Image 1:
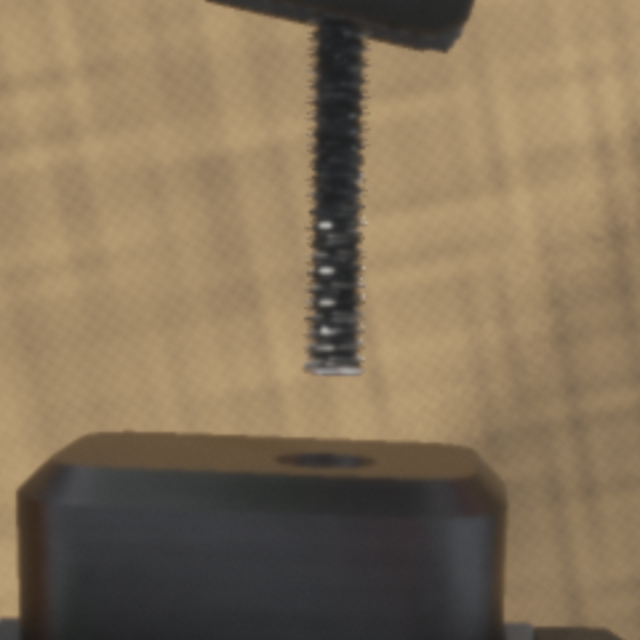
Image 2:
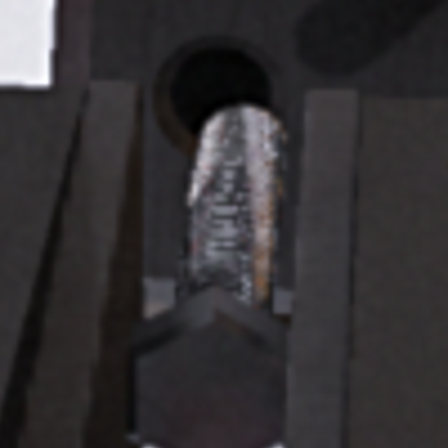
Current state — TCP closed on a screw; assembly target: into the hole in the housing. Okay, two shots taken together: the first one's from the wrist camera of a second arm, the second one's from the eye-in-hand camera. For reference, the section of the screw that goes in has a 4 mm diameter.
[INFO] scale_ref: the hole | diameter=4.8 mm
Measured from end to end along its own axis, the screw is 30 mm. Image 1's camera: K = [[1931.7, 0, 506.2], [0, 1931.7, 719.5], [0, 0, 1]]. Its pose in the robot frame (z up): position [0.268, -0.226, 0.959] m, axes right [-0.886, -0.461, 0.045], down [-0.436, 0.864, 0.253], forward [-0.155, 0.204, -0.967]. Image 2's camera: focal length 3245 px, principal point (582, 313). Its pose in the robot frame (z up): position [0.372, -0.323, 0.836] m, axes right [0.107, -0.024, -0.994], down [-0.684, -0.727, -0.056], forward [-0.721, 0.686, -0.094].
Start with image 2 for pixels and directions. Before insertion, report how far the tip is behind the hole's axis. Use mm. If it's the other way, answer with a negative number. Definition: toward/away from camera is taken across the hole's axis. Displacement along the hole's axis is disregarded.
0.3

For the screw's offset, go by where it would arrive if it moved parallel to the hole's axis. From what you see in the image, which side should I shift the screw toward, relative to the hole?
The left

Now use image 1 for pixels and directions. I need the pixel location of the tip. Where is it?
(333, 373)

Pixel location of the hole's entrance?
(325, 460)

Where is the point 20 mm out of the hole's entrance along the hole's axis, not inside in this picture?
(330, 120)

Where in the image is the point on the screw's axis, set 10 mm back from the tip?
(336, 204)

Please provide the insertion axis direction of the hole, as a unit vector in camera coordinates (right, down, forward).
[-0.04, 0.96, 0.26]

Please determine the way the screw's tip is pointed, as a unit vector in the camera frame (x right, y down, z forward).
[-0.04, 0.96, 0.26]

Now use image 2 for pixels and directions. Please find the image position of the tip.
(244, 145)

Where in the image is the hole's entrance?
(220, 100)

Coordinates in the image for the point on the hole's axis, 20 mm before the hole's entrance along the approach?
(196, 248)

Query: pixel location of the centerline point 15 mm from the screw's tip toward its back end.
(229, 260)

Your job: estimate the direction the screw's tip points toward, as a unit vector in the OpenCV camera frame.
[-0.05, -0.37, 0.93]

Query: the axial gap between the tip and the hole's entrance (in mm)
5.2

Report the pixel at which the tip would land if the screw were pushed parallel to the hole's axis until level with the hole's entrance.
(249, 109)

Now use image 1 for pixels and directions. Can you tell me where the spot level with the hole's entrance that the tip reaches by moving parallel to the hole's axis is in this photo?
(332, 457)

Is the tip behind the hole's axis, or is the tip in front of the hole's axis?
Behind

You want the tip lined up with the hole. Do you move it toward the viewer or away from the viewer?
Toward
